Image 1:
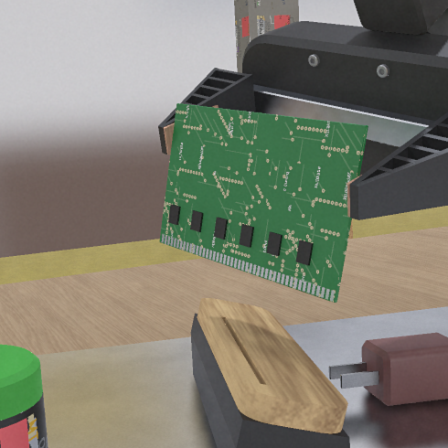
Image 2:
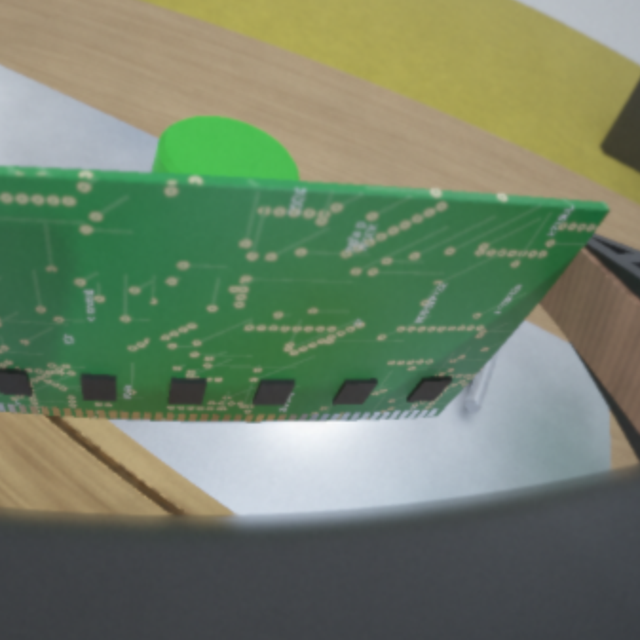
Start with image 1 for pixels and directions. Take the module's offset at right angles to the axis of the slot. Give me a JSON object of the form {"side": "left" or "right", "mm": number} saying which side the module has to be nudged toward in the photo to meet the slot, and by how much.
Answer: {"side": "right", "mm": 7.7}
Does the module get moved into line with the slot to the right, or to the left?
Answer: right
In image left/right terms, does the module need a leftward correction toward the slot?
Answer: No
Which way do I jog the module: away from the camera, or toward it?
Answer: away
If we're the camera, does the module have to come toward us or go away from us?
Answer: away from us
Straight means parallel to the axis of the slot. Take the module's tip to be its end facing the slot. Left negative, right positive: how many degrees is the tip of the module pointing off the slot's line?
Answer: 3°
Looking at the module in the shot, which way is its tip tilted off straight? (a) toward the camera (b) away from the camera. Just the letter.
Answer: b
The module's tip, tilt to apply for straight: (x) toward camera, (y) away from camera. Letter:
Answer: x
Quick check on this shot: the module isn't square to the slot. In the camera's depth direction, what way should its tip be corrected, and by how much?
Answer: Toward the camera, 3°
